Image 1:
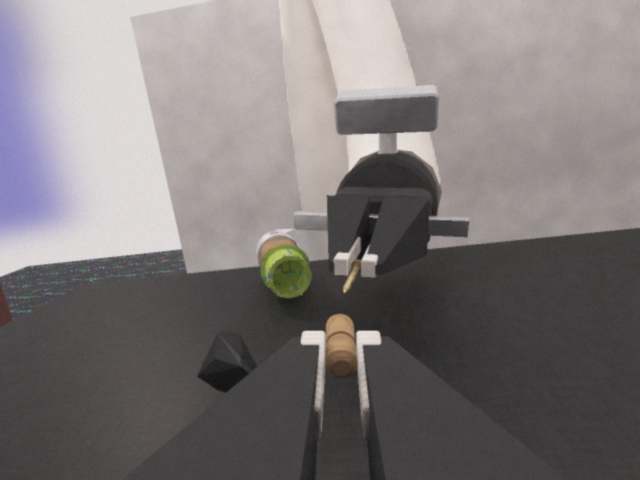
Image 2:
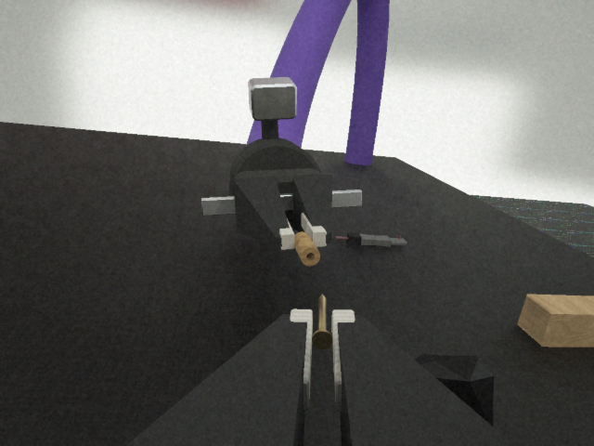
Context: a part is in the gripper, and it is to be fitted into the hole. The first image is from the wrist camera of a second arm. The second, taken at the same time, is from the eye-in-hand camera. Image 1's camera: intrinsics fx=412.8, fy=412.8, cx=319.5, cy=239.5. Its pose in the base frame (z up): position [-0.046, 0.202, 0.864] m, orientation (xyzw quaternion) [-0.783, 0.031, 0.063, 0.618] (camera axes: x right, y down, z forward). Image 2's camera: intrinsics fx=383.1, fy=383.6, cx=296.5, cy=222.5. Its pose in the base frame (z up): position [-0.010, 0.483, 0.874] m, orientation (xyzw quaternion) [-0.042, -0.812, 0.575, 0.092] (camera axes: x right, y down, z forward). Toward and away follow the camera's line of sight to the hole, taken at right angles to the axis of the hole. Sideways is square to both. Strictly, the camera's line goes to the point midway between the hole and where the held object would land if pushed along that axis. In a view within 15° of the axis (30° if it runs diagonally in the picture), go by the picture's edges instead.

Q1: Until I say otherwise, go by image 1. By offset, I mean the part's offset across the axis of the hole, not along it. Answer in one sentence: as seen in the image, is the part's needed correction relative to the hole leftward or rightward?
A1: Its needed correction is leftward.
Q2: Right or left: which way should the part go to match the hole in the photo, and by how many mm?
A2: Left, 2.4 mm
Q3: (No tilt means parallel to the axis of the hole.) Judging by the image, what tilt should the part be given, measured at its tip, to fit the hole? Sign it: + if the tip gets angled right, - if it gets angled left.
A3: 13.9°
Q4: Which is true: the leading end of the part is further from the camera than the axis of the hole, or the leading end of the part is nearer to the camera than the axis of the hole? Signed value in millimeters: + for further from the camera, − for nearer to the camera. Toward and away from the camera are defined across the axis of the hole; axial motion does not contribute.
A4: 1.9
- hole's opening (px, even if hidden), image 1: (339, 326)
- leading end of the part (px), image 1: (344, 293)
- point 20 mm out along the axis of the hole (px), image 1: (338, 301)
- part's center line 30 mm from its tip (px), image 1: (357, 266)
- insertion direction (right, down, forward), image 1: [-0.02, 0.27, -0.96]
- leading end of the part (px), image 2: (322, 294)
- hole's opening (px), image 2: (310, 256)
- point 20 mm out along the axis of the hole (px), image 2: (321, 275)
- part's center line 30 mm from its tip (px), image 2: (322, 339)
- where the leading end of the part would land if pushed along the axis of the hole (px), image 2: (305, 261)
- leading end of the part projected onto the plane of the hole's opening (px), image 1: (347, 331)
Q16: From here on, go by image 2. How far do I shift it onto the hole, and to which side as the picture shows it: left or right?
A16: 3.0 mm to the right
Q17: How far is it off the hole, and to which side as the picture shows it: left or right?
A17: 3.0 mm to the left
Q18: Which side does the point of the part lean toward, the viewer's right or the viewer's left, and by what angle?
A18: The viewer's right, 11.6°
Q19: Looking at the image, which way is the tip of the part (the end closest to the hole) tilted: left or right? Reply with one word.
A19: right
